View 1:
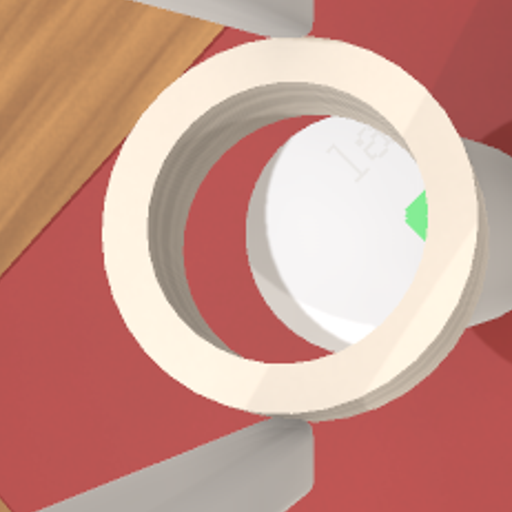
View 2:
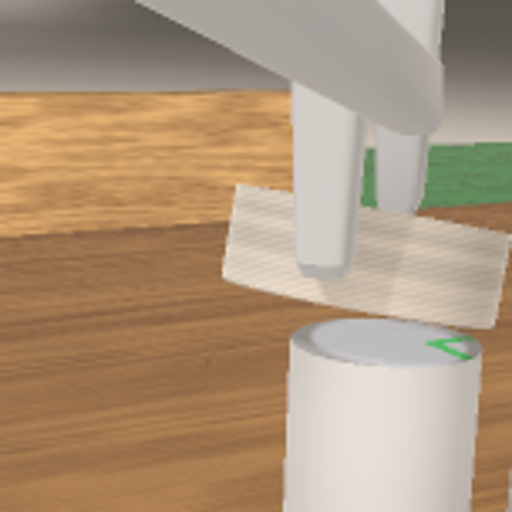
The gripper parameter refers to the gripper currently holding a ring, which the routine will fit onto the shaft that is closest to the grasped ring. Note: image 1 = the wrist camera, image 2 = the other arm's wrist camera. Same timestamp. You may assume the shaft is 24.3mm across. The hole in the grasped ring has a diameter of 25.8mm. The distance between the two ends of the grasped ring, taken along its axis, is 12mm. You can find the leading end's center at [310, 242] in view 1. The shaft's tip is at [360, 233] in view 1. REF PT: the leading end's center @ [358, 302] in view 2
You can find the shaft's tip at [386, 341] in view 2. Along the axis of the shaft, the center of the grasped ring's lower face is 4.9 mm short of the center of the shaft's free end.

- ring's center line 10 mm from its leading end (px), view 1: [288, 223]
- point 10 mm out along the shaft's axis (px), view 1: [332, 233]
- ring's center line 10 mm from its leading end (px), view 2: [372, 222]
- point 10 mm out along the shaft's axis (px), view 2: [391, 262]
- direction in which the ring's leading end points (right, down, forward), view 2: [-0.18, 0.97, 0.14]
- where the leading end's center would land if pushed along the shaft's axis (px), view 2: [356, 340]
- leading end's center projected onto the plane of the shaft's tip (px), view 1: [324, 242]
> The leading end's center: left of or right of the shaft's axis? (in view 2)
left
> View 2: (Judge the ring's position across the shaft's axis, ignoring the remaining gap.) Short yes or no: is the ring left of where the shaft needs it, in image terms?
Yes
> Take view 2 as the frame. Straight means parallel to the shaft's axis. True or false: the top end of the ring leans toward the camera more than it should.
False
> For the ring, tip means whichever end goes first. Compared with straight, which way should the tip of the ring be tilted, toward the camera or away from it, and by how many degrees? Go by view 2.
Away from the camera, 10°
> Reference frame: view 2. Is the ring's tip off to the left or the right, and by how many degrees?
The left, 7°
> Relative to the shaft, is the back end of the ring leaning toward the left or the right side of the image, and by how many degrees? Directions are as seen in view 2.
Toward the right side, 7 degrees
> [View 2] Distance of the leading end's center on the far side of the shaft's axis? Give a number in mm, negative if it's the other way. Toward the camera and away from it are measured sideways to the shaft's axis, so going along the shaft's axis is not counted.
-0.2
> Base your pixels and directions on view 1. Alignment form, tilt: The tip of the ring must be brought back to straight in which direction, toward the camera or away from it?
The tip must be brought back 5° toward the camera.
